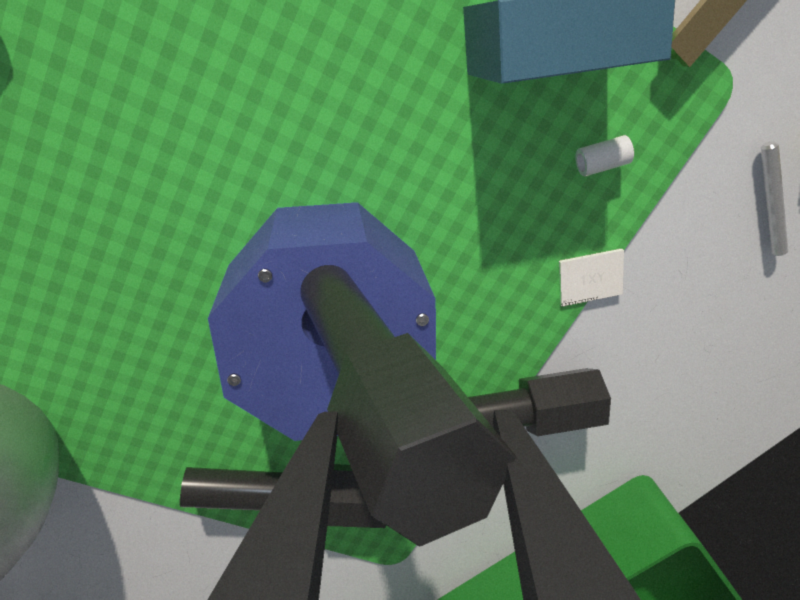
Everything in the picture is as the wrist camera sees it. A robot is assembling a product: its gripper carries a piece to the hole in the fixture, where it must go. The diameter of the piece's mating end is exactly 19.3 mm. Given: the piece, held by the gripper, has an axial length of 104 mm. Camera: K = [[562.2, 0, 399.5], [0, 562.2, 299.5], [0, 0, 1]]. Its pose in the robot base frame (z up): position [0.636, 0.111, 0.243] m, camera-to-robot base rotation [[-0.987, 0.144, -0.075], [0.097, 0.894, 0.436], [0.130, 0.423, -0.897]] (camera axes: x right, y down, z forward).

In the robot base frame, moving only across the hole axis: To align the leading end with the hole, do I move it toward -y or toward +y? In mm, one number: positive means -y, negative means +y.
-15
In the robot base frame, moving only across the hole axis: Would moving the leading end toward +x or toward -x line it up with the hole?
+x
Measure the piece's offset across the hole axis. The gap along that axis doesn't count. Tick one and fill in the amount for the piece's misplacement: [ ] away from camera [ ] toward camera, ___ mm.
Toward camera, 15 mm
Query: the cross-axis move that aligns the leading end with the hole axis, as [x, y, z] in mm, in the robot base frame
[1.5, 15.1, 0.0]
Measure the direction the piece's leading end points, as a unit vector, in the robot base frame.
[0.22, -0.02, -0.98]
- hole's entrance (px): (328, 322)
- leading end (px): (326, 289)
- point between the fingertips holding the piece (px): (415, 416)
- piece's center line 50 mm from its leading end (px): (367, 357)
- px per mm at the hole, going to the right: 2.7
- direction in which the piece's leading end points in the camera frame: [-0.35, -0.40, 0.85]
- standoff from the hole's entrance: 3 mm
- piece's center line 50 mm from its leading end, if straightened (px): (329, 362)
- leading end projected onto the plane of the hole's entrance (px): (326, 286)
